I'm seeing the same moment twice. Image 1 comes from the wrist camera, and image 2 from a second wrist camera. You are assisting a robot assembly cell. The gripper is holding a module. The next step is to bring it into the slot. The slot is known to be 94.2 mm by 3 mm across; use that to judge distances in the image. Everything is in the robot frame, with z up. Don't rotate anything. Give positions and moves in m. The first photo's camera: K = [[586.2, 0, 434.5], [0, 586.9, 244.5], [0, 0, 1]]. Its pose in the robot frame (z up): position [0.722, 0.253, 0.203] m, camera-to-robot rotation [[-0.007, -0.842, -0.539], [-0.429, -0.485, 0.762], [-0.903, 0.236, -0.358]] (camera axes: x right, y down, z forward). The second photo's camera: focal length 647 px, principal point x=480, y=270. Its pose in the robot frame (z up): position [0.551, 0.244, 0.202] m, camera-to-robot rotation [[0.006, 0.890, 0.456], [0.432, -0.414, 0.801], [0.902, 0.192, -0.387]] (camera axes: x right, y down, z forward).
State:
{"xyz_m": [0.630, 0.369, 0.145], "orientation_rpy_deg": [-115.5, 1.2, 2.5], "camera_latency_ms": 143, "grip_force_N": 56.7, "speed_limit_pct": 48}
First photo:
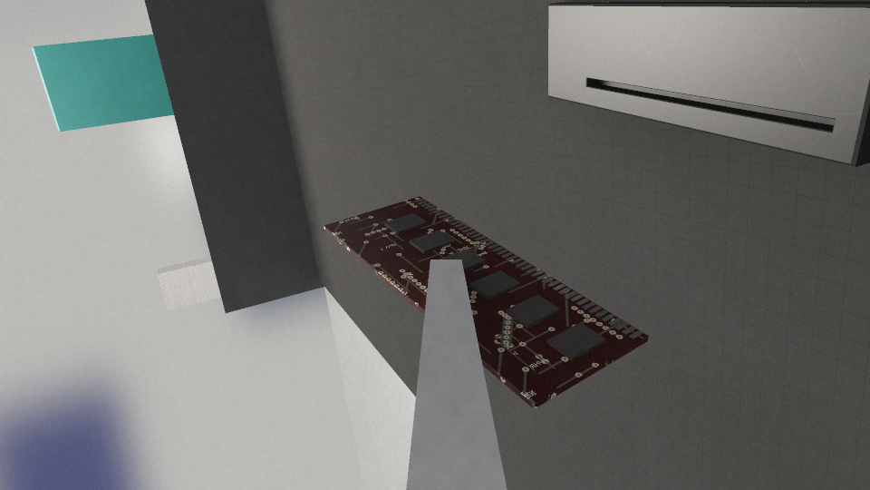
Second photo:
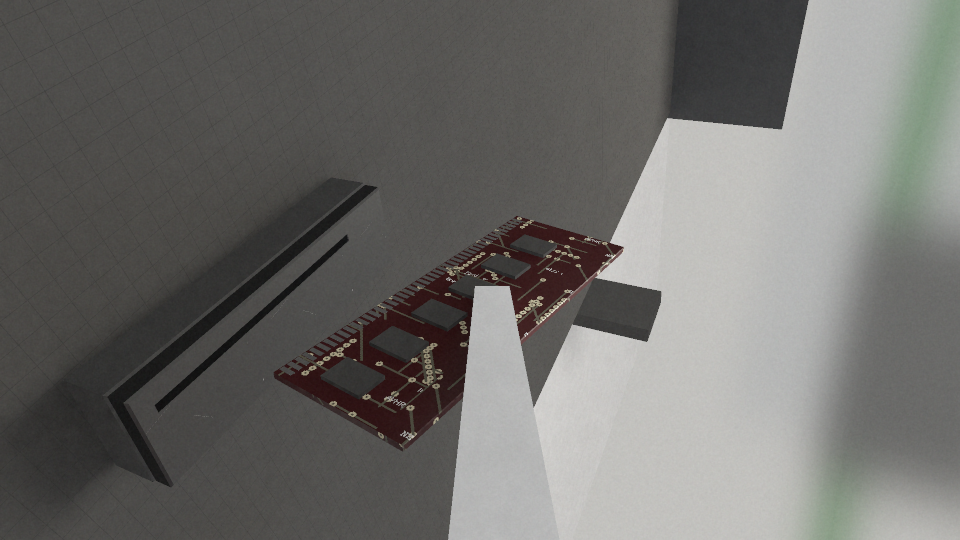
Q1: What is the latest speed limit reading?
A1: 48%

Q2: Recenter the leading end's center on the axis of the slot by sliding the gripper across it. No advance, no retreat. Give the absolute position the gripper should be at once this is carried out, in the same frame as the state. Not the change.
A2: [0.662, 0.381, 0.145]

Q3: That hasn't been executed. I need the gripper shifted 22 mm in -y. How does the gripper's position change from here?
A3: [0.000, -0.022, 0.000]
